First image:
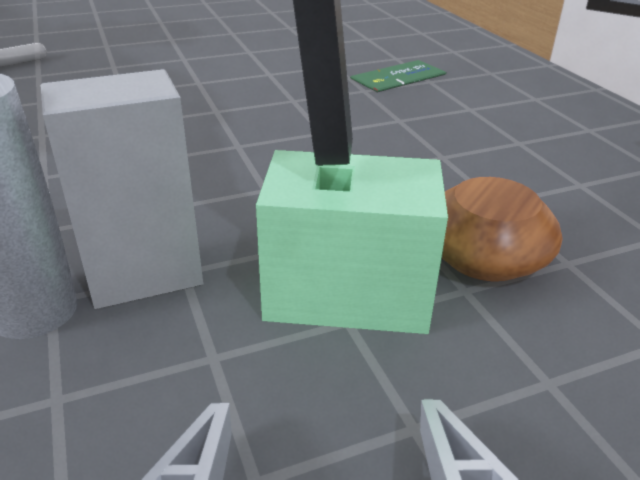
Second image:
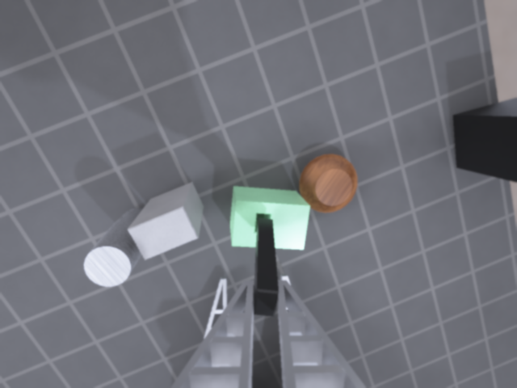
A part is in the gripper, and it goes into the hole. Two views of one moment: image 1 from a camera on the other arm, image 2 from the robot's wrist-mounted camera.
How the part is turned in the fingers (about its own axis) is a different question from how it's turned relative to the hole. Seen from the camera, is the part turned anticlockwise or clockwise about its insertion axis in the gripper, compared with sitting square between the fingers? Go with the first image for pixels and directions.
Clockwise
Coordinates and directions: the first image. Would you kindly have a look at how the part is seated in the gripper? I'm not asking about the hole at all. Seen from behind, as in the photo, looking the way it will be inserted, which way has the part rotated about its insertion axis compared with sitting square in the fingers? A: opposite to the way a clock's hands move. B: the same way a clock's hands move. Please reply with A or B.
B
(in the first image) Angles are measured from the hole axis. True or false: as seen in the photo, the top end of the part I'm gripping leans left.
True
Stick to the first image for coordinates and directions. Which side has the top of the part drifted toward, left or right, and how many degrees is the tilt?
Left, 7°
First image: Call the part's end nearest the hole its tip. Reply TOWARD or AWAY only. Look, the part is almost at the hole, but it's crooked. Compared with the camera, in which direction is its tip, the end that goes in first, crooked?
AWAY
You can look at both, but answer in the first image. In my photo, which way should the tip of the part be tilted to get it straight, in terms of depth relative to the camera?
Toward the camera
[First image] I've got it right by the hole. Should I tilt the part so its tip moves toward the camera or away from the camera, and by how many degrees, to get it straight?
Tip toward the camera, 4°
